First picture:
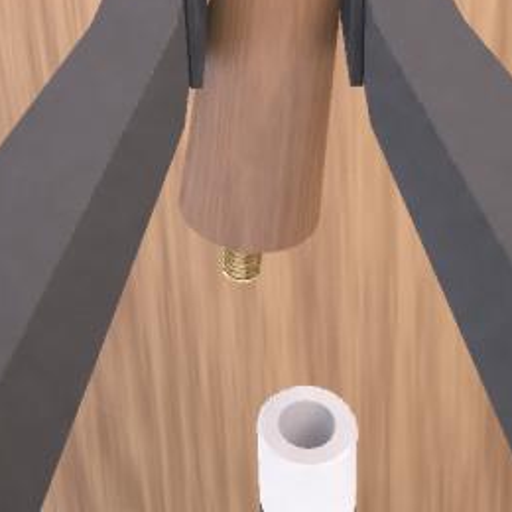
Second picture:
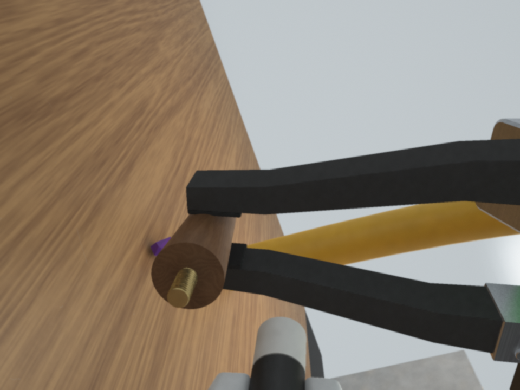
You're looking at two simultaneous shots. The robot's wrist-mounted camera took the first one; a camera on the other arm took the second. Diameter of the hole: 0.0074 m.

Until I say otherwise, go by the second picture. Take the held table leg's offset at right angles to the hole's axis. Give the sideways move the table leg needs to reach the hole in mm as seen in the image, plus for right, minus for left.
+28.5 mm
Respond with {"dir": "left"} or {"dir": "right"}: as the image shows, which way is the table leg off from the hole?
{"dir": "left"}
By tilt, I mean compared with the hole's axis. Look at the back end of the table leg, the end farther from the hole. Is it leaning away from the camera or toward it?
Away
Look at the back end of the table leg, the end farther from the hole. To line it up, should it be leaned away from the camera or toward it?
Toward it
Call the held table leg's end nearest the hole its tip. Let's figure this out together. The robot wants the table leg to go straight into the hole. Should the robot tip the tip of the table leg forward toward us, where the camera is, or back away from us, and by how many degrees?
Back away from us, 8 degrees.
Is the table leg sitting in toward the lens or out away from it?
in
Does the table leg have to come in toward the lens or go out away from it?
out
